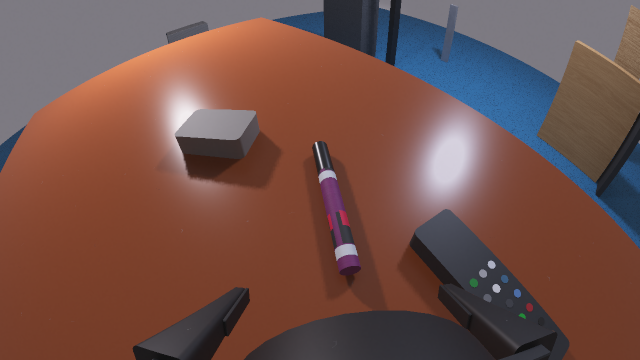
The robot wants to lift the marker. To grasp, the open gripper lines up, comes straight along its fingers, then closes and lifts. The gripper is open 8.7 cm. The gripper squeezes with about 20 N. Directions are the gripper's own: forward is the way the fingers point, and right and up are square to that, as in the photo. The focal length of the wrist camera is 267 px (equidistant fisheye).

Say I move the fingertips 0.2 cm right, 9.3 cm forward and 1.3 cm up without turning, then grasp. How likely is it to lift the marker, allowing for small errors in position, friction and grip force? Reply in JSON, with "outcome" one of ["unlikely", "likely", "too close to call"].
{"outcome": "too close to call"}

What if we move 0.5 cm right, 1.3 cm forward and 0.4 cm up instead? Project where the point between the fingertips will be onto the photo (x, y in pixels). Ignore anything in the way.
(354, 277)

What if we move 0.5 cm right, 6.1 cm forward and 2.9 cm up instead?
(347, 213)

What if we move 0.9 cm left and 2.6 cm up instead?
(326, 241)

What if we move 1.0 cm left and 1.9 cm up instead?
(323, 256)
